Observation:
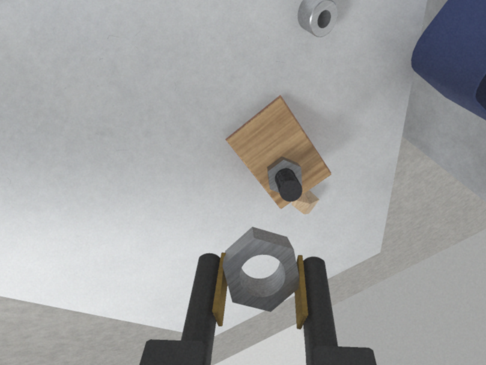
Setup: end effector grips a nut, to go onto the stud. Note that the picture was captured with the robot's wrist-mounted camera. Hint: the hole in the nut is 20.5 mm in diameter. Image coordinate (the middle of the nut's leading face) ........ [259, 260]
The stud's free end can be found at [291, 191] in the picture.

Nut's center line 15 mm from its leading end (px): [262, 274]
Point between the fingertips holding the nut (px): [261, 263]
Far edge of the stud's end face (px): [293, 201]
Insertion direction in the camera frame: [-0.04, -0.39, 0.92]
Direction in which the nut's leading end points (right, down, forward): [-0.07, -0.21, 0.98]
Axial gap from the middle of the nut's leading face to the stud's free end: 88.9 mm
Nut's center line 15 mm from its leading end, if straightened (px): [261, 279]
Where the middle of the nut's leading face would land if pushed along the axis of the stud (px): [256, 197]
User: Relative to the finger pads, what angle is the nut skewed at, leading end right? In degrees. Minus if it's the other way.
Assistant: -5
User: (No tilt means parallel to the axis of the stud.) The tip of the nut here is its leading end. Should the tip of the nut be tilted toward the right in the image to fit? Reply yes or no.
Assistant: yes
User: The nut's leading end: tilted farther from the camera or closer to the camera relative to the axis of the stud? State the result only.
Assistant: Farther
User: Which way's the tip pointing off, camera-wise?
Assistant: Away from the camera.
